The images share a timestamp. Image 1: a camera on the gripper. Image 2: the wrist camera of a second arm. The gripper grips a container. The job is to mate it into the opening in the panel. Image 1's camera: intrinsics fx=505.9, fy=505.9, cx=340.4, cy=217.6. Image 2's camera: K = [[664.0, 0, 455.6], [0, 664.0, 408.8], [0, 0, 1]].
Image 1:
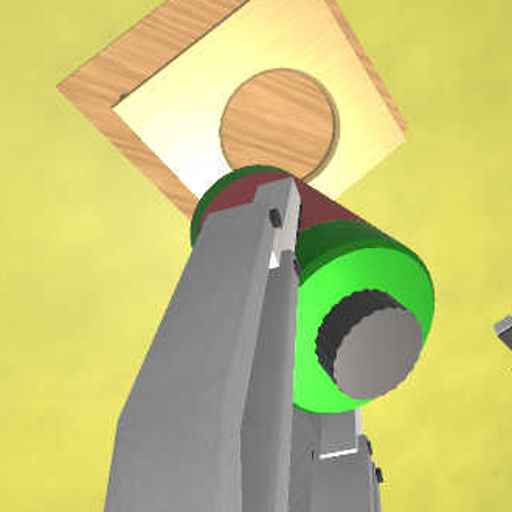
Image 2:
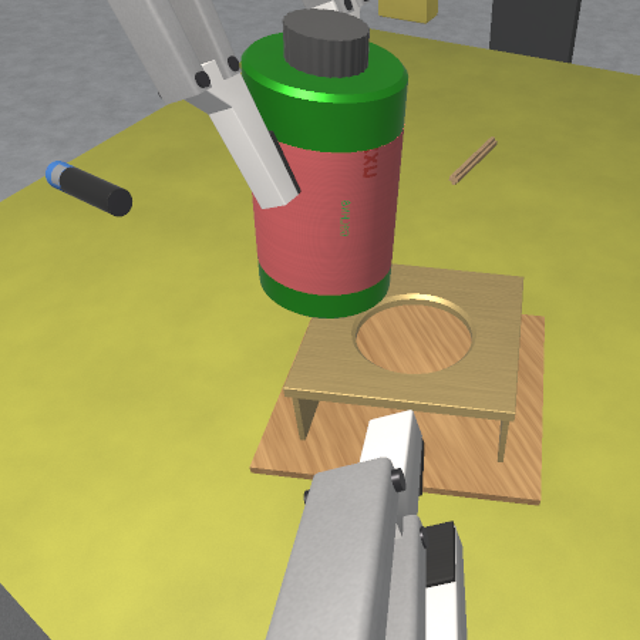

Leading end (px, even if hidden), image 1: (254, 226)
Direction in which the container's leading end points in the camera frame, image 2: [-0.15, 0.67, 0.73]
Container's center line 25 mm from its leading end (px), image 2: (326, 233)
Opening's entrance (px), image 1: (282, 132)
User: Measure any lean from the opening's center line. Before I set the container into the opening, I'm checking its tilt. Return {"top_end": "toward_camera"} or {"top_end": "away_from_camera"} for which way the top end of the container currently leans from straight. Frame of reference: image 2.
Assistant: {"top_end": "toward_camera"}
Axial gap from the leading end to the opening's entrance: 36.4 mm
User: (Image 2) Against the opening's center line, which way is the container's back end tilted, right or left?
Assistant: Right
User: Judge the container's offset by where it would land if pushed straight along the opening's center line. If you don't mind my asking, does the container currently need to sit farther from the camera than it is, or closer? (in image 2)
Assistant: farther
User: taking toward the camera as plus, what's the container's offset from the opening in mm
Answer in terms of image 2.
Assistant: +3.9 mm
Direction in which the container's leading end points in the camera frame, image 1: [-0.46, -0.32, 0.83]
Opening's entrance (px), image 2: (414, 331)
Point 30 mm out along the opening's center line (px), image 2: (414, 283)
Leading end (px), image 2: (325, 280)
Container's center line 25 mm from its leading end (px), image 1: (274, 246)
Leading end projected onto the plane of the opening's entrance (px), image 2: (332, 339)
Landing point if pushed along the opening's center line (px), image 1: (238, 199)
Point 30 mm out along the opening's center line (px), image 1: (300, 147)
